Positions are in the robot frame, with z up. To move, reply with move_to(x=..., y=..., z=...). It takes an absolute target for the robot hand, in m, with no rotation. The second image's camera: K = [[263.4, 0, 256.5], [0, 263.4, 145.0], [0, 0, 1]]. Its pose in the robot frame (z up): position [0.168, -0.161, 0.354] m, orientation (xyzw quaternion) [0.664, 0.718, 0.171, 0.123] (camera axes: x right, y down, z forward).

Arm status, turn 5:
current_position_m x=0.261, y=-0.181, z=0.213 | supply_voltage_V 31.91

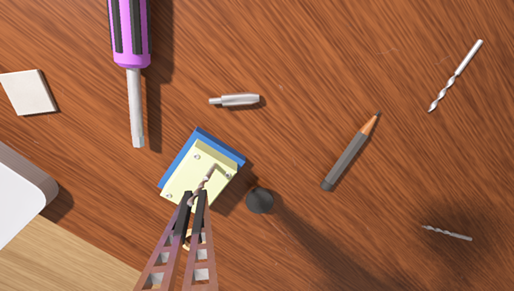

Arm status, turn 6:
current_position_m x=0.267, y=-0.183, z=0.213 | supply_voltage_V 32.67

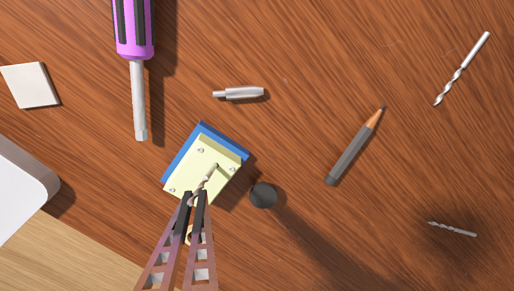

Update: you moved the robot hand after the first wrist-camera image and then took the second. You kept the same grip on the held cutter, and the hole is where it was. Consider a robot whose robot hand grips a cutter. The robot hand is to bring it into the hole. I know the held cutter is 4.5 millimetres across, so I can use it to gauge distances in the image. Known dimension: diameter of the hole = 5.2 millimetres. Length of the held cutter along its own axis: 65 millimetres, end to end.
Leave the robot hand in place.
move_to(x=0.267, y=-0.183, z=0.213)
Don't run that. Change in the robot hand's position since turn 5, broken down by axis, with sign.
x=0.006, y=-0.002, z=0.000
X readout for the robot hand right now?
0.267
